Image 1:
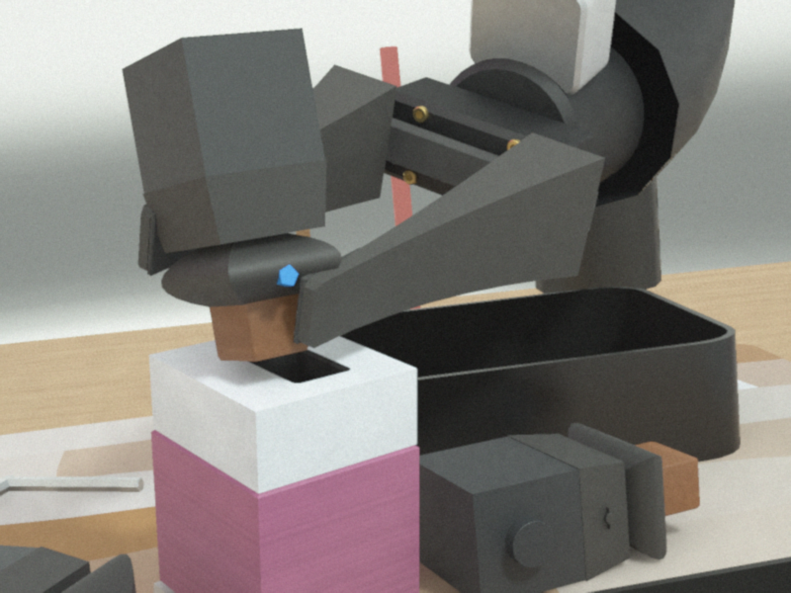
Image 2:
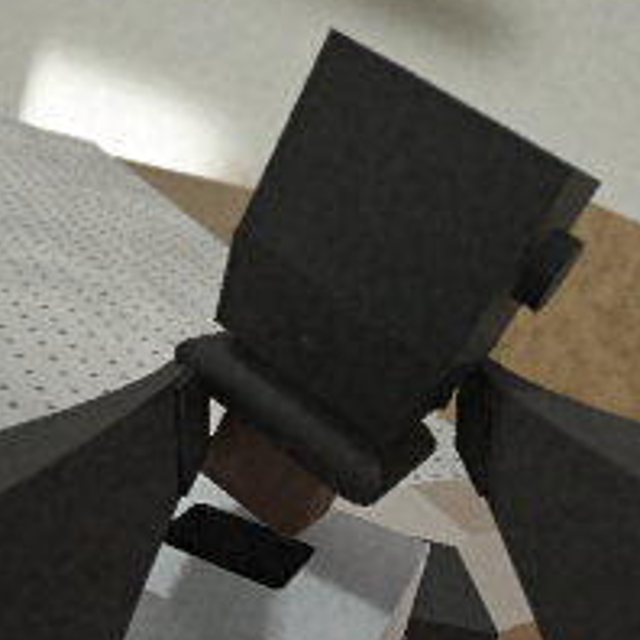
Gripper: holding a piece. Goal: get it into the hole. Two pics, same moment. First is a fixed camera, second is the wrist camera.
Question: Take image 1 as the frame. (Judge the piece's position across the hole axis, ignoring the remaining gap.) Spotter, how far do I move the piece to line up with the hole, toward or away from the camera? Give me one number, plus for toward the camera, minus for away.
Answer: -7 mm
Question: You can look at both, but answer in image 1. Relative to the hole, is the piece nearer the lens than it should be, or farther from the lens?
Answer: Nearer
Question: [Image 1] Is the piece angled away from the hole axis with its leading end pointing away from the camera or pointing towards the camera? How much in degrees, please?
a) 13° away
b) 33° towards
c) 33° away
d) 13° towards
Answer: d
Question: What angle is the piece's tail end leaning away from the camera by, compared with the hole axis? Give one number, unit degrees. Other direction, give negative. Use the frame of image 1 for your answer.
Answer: 13
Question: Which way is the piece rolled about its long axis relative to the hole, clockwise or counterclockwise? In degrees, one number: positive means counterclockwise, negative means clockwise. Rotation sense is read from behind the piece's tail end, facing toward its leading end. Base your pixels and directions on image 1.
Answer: -5
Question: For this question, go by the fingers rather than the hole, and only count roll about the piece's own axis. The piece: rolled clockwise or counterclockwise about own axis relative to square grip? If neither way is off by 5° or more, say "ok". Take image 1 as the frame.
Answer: clockwise
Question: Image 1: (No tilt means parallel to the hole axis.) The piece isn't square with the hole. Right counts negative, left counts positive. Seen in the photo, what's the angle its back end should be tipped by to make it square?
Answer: -8°
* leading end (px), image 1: (263, 355)
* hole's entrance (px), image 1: (297, 363)
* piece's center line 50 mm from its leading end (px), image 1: (227, 152)
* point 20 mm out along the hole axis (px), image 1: (295, 287)
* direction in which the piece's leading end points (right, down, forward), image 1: [0.17, 0.98, 0.06]
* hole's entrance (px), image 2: (236, 543)
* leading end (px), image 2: (261, 493)
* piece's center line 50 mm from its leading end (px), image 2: (393, 258)
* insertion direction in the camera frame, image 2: [-0.22, 0.92, 0.32]
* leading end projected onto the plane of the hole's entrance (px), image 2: (256, 517)
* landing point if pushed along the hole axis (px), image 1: (263, 374)
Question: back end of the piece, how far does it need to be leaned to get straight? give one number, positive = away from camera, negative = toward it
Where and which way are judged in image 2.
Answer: +6°
